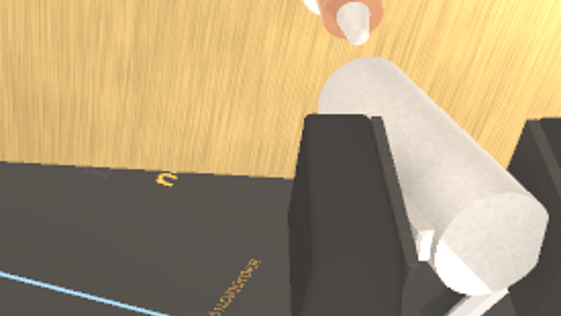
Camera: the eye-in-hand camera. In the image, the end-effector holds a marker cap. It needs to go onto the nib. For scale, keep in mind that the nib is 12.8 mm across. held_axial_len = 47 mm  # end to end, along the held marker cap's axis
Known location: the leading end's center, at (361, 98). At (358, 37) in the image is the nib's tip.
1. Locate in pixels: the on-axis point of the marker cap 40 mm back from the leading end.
(468, 218)

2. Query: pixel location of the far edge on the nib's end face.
(360, 45)

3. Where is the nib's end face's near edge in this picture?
(356, 29)

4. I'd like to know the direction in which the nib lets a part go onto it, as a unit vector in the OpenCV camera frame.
[0.01, -0.69, 0.73]

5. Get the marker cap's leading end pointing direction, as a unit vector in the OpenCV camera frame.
[-0.18, -0.47, 0.87]

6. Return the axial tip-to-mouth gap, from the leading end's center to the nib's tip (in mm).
12.5 mm

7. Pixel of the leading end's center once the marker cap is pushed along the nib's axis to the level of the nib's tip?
(351, 55)

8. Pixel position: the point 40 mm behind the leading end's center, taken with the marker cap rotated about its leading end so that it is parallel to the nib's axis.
(404, 274)

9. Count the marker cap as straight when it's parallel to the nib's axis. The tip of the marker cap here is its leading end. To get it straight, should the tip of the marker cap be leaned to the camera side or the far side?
Lean it 10.8° to the camera side.

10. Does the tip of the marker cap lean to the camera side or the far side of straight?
It leans to the far side, by 10.8°.

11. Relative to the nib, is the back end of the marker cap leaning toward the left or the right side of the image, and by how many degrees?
Toward the right side, 15.4 degrees

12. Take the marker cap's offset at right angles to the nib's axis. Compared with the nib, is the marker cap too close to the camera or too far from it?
Too far

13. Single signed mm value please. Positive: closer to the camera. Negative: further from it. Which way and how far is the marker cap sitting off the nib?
-3.9
